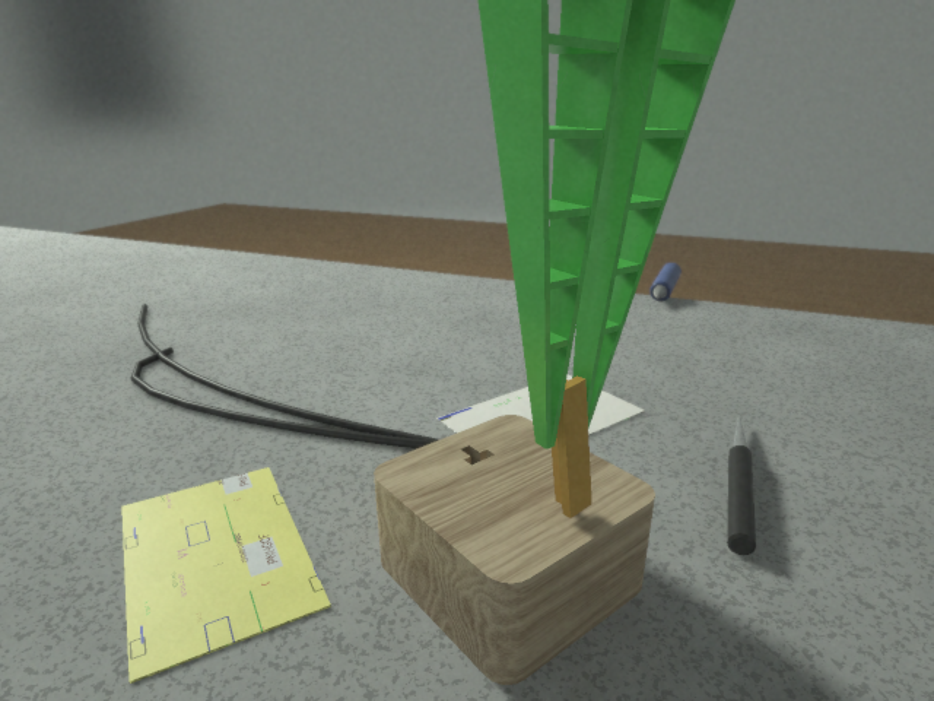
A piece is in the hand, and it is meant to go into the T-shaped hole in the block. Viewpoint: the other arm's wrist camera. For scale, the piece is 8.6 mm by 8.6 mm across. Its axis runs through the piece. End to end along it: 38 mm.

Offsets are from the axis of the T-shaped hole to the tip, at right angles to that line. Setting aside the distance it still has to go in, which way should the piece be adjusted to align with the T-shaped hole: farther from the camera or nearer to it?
Farther
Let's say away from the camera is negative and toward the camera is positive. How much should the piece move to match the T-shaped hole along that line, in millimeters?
-27.6 mm
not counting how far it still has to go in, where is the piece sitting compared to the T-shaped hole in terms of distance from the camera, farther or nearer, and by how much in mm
nearer, 27.6 mm
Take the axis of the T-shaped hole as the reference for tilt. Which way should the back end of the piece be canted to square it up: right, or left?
It should be canted right.
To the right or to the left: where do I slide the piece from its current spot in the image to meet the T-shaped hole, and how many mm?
To the left, 29.1 mm
